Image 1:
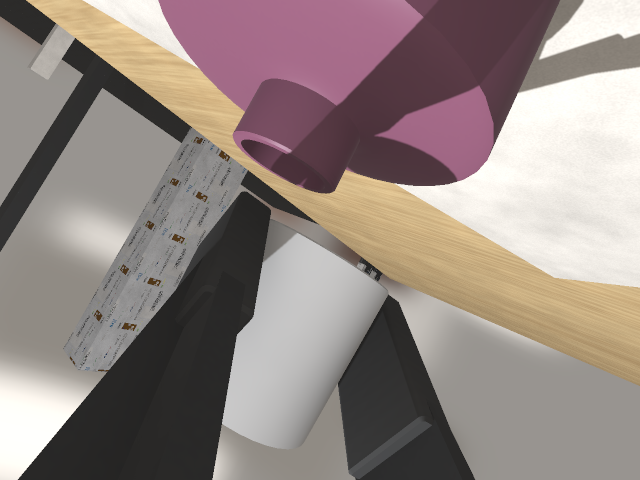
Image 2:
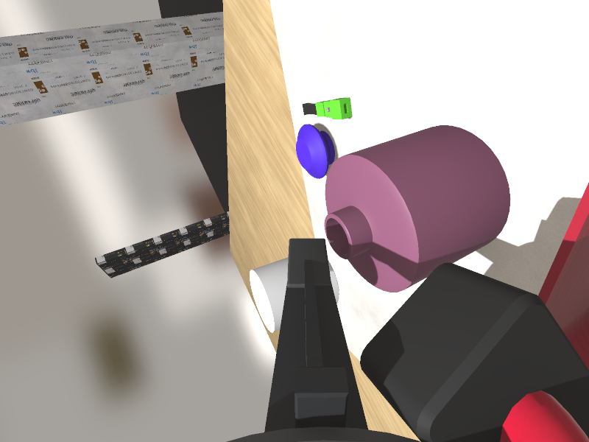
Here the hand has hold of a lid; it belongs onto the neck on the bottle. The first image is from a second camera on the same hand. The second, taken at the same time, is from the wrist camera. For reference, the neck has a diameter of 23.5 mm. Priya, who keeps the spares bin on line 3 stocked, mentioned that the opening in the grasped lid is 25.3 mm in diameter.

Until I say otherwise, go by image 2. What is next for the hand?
Tilt the lid's back end 4 degrees down in the image, pivoting on its leading end. Shift the lid 15 mm up in the image and 7 mm closer to the camera. Then slide it straight on.
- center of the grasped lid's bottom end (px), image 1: (326, 255)
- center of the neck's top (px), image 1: (283, 166)
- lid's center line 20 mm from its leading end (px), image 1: (274, 342)
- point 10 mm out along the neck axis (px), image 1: (260, 209)
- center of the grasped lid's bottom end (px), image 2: (323, 277)
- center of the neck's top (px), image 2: (337, 237)
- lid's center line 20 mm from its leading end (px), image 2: (285, 291)
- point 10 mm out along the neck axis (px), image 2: (319, 244)
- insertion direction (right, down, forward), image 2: [0.87, -0.34, 0.36]
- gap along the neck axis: 12 mm
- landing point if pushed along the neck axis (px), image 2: (344, 267)
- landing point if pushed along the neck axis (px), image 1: (353, 202)
